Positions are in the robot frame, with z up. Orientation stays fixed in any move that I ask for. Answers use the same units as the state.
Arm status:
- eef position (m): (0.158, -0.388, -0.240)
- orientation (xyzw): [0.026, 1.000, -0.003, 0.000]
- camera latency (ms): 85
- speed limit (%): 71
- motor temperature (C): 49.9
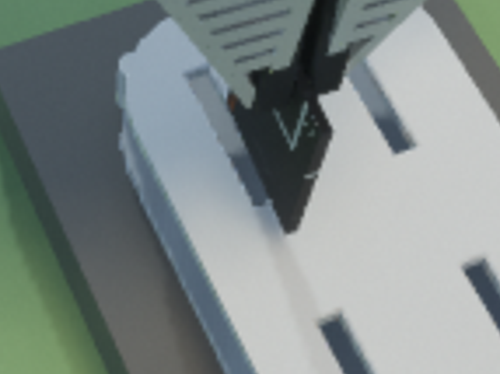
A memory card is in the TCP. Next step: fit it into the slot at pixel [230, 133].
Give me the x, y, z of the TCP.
(0.158, -0.388, -0.240)
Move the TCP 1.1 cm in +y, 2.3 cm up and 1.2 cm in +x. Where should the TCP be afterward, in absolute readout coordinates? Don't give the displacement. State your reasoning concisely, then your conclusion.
Now at (0.158, -0.388, -0.240)
Move by (0.012, 0.011, 0.023)
x: 0.158 + 0.012 = 0.170
y: -0.388 + 0.011 = -0.377
z: -0.240 + 0.023 = -0.217
Answer: (0.170, -0.377, -0.217)
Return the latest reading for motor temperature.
49.9 C
